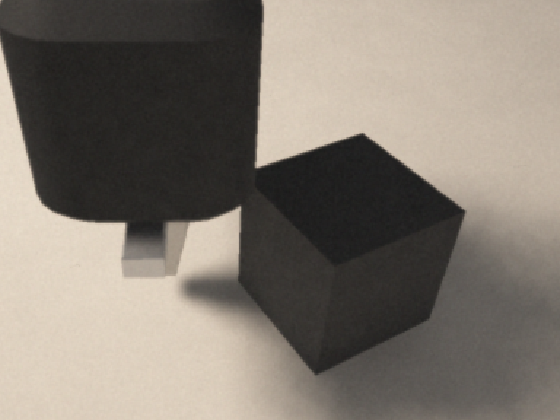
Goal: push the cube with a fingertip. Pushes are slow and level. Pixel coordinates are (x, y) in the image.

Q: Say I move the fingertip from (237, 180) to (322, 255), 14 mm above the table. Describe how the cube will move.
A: It slides along with almost no turn.
